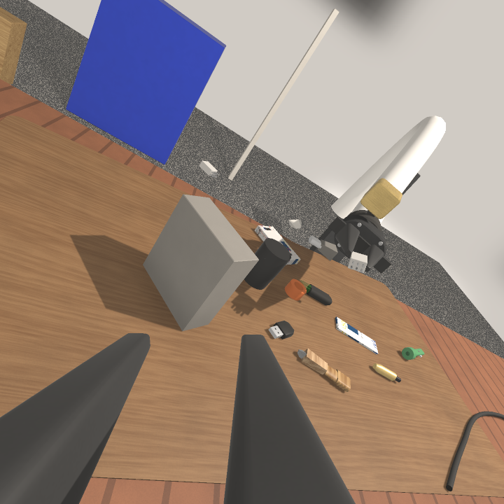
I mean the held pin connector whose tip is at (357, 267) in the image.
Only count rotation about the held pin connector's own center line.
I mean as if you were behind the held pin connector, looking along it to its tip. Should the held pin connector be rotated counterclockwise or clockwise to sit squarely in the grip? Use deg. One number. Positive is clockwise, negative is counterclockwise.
-26

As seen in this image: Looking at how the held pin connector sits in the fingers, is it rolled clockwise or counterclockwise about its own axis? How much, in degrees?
Counterclockwise, 26°
